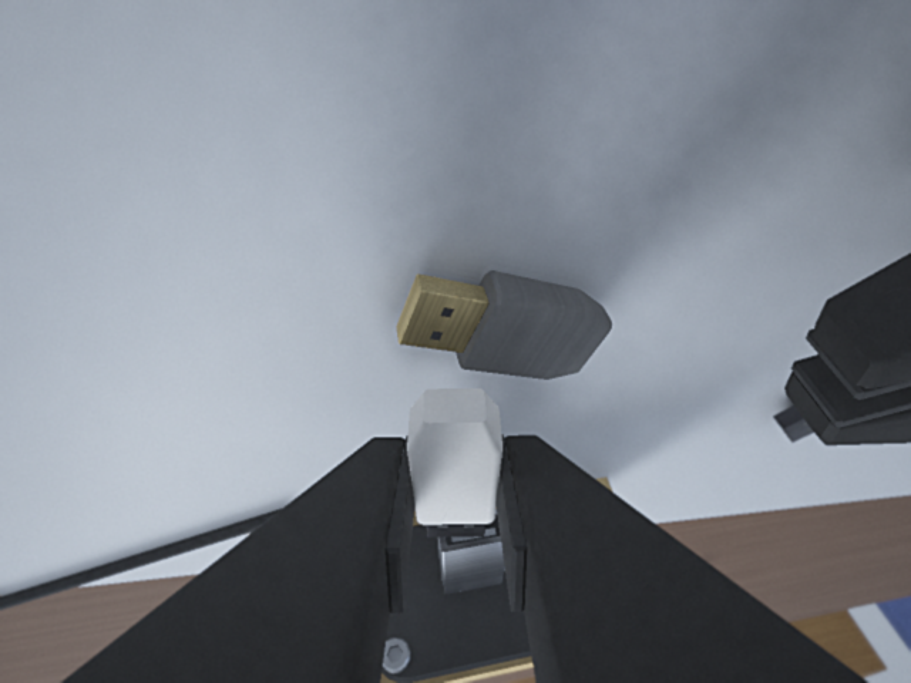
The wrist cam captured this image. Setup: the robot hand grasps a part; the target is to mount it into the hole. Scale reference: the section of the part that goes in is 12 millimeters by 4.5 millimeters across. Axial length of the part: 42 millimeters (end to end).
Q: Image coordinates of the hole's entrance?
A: [472, 529]
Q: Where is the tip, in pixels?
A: [455, 526]
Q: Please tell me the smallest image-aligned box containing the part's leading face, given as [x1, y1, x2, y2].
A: [427, 516, 484, 537]
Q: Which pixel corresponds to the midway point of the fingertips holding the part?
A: [455, 458]
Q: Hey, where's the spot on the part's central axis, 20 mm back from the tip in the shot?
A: [455, 479]
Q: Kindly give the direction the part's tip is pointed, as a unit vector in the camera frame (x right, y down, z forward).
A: [0.01, 0.70, 0.71]
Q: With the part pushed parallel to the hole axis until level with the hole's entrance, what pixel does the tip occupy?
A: [456, 533]
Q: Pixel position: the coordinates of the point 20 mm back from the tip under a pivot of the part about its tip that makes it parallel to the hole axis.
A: [455, 479]
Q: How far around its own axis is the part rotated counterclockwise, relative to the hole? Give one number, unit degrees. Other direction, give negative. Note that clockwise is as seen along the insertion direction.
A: -10
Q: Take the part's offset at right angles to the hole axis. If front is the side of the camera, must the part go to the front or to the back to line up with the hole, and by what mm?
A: To the back, 0.9 mm.
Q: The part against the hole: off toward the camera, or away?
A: toward the camera
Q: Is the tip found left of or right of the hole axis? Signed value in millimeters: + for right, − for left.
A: -3.6
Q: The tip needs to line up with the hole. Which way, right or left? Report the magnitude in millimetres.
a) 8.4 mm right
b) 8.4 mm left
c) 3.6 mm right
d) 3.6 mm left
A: c
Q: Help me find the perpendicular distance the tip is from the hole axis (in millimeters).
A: 3.7
